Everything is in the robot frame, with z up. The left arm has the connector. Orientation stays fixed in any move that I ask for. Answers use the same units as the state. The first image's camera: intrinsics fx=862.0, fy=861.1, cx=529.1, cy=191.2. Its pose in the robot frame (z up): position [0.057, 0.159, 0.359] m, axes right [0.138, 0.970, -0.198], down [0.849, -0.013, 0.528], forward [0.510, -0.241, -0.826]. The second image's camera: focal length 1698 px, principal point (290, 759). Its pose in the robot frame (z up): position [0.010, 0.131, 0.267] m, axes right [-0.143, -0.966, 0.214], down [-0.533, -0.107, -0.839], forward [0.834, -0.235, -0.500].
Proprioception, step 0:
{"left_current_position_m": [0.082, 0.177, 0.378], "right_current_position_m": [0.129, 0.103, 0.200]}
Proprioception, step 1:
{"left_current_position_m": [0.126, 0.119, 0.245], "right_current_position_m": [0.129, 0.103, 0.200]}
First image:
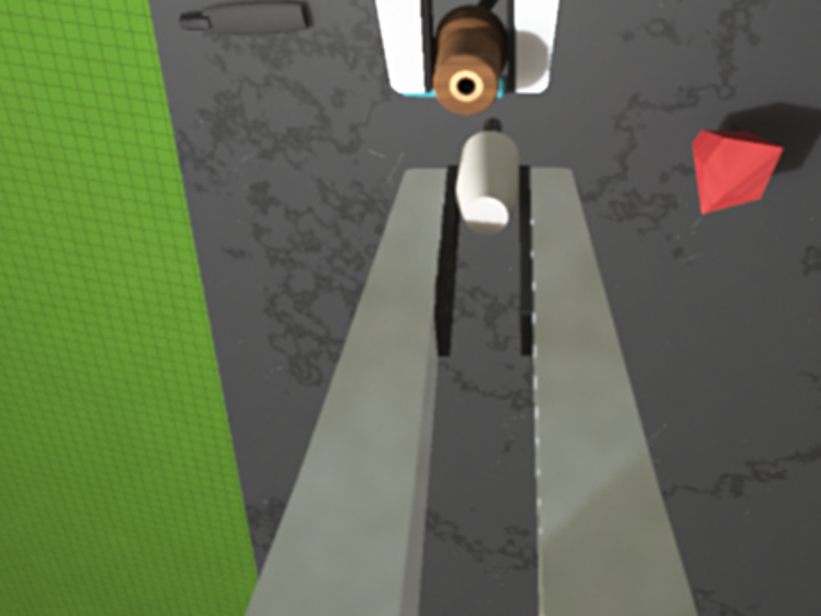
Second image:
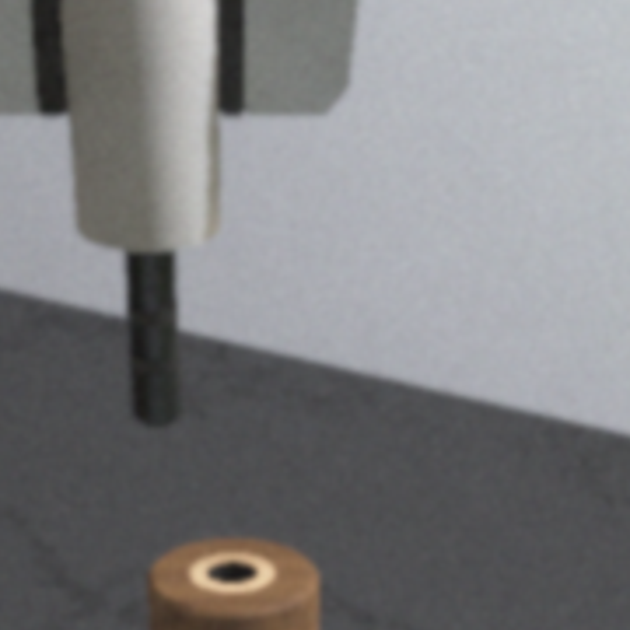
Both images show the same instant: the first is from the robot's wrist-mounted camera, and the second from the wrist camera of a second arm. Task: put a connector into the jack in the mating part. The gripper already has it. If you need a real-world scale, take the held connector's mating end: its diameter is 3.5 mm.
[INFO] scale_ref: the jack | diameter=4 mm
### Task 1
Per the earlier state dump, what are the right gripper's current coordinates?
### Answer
[0.129, 0.103, 0.200]
